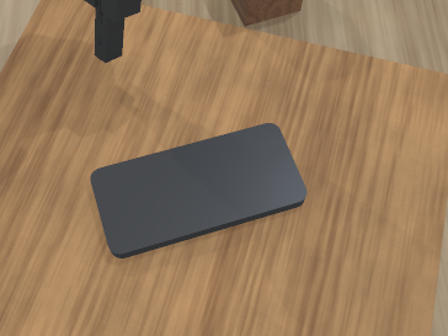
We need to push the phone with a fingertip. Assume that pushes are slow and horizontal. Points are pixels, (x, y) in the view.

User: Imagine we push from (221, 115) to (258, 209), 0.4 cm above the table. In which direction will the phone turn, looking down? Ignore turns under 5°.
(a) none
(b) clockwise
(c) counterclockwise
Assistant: b
